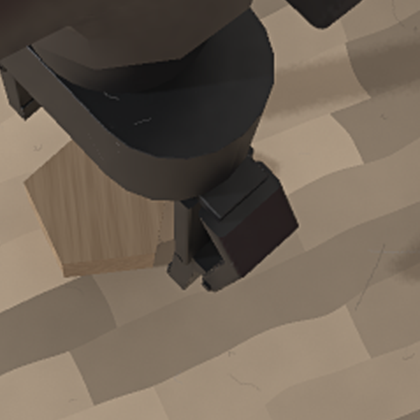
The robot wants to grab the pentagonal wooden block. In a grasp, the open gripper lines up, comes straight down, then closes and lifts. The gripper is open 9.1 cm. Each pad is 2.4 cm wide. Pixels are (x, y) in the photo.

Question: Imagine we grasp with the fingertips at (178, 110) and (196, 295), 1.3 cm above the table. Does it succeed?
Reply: No
